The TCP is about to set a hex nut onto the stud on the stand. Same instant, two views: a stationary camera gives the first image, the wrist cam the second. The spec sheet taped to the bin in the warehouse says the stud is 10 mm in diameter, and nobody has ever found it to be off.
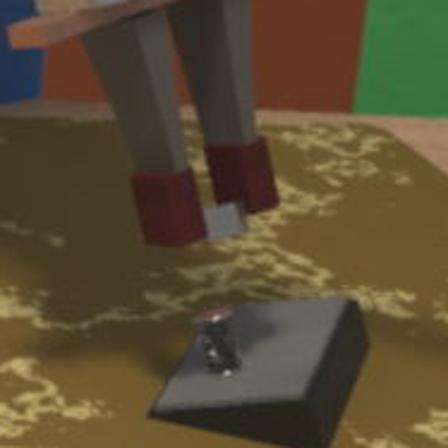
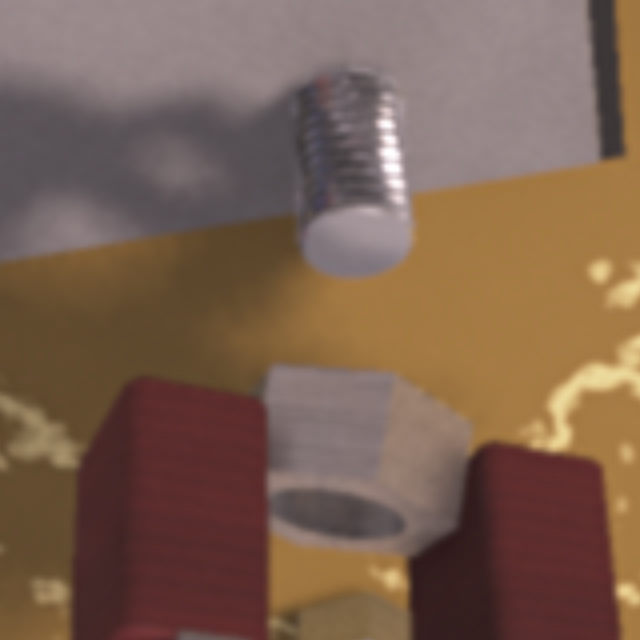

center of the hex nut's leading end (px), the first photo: [218, 240]
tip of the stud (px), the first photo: [213, 313]
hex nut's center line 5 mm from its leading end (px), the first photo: [213, 221]
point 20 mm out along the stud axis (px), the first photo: [198, 242]
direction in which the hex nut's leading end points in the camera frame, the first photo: [0.24, 0.96, -0.12]
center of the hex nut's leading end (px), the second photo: [353, 411]
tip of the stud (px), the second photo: [356, 246]
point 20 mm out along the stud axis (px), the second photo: [368, 448]
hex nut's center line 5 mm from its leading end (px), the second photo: [342, 471]
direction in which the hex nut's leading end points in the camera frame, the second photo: [0.19, -0.93, 0.31]
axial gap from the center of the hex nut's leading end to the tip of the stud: 19.8 mm
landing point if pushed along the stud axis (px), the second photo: [342, 207]
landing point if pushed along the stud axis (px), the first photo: [233, 310]

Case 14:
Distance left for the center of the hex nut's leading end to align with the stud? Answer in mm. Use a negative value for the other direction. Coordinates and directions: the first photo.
5.2

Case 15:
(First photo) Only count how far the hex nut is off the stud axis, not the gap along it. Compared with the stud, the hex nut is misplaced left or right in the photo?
Right

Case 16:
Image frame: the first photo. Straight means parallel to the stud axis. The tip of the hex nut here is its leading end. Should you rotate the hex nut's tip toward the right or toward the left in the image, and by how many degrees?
Toward the left, 3.3°

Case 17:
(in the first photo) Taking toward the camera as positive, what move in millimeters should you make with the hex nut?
-1.1 mm

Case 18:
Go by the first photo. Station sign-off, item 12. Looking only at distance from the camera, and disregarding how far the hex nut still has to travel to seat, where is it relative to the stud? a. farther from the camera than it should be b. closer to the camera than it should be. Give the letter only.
b

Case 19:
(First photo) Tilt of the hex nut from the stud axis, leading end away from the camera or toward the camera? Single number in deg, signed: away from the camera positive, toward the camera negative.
-15.0
